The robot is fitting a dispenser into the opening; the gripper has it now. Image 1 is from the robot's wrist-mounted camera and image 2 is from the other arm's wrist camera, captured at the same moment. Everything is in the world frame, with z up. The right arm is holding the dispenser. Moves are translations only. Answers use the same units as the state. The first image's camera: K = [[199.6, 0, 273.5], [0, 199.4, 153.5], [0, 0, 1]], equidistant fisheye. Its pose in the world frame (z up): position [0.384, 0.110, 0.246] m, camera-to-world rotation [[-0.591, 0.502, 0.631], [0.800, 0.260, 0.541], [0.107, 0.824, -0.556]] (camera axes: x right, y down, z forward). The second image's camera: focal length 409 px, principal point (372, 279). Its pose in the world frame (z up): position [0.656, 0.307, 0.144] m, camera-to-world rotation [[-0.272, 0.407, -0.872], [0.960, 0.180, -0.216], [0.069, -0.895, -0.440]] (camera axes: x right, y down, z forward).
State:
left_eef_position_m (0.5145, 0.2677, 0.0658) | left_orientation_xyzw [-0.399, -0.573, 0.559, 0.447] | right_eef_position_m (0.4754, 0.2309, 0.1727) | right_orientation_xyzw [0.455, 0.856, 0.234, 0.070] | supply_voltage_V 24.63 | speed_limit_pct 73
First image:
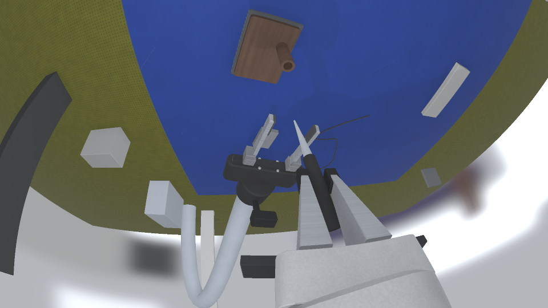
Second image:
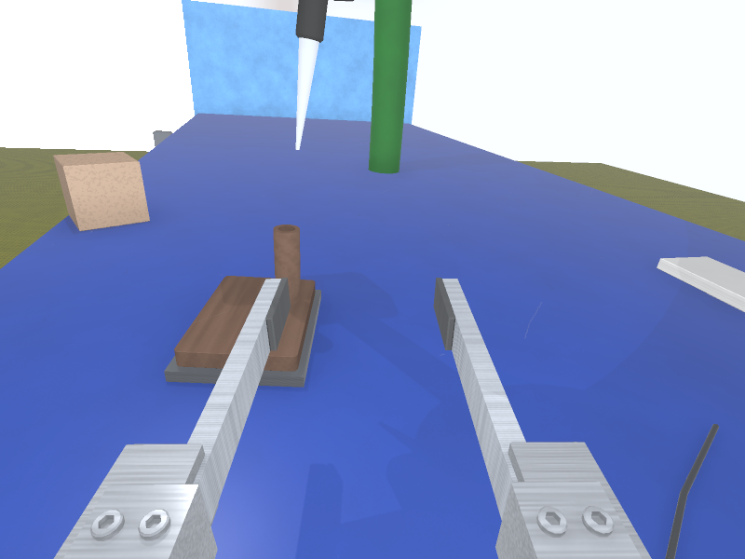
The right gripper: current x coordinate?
0.4754
